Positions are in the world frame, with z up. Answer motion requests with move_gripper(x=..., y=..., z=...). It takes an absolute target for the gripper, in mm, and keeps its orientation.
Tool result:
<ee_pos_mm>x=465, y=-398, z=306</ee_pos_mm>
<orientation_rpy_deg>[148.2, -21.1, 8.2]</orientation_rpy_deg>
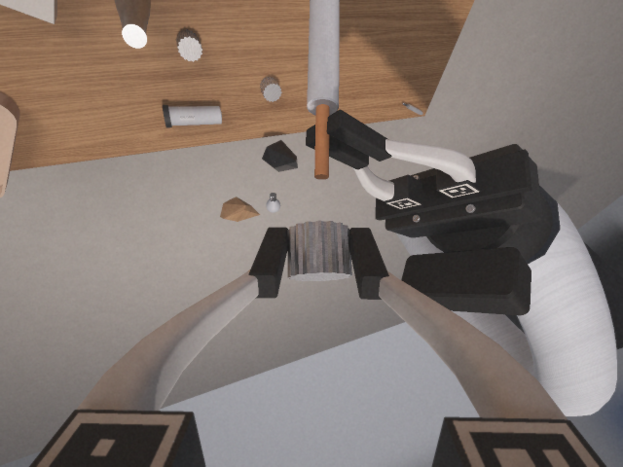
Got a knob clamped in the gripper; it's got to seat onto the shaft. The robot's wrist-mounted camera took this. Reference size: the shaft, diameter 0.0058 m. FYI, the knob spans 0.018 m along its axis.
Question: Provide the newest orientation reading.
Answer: [148.2, -21.1, 8.2]
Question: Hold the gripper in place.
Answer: move_gripper(x=465, y=-398, z=306)
